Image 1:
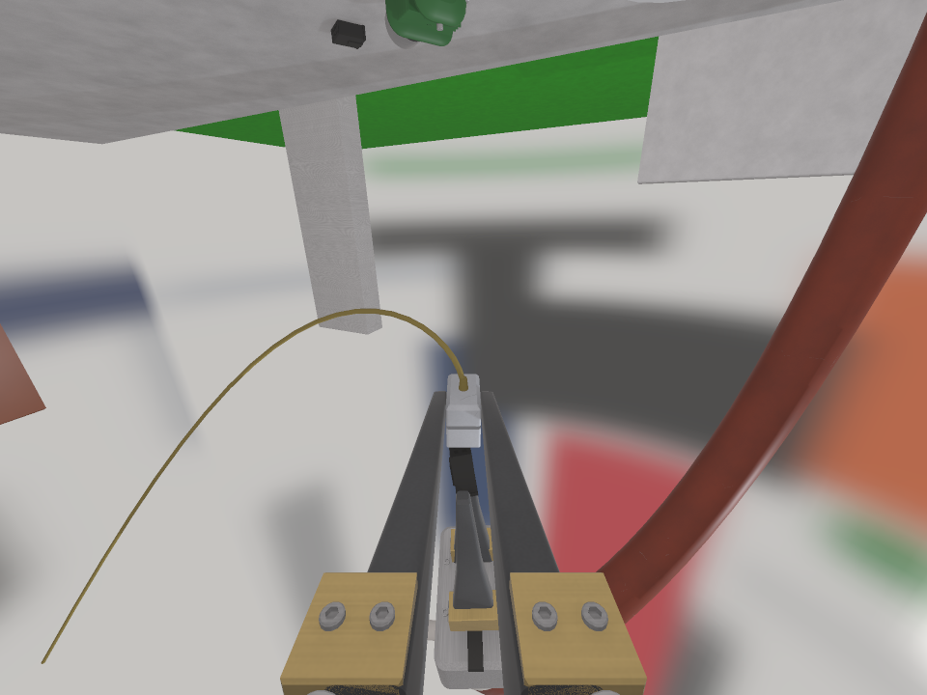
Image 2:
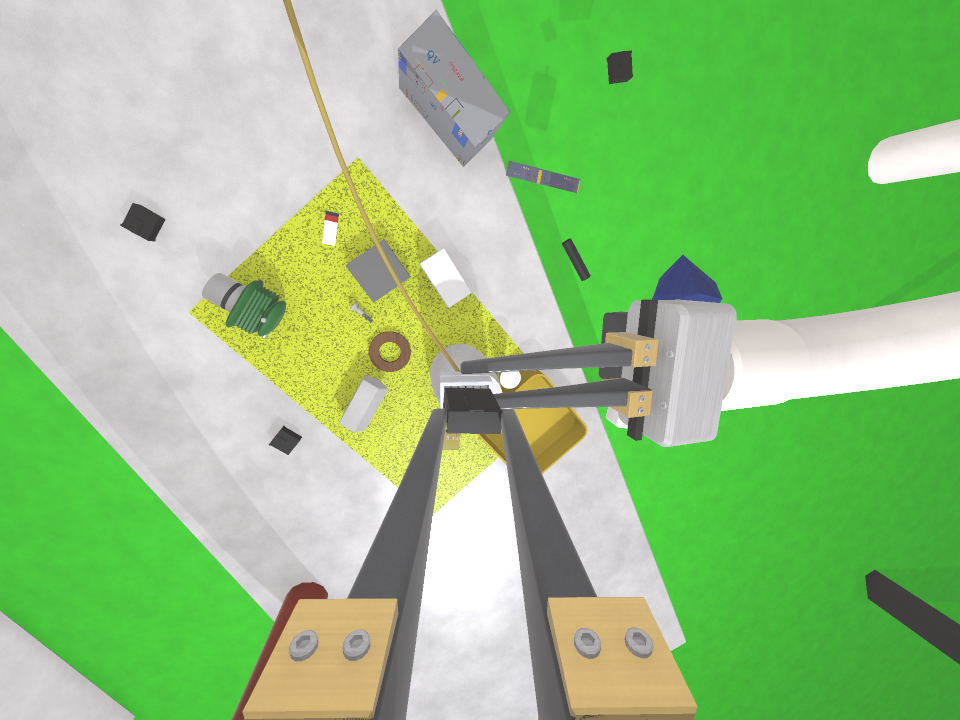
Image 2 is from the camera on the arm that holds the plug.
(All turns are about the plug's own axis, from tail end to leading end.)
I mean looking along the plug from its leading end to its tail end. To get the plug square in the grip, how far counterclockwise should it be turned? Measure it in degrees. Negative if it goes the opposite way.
-7
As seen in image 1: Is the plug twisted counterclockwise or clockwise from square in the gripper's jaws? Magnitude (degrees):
7° counterclockwise
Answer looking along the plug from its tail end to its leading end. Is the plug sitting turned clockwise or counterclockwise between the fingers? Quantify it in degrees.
7° clockwise
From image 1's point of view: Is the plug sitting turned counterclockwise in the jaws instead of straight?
yes
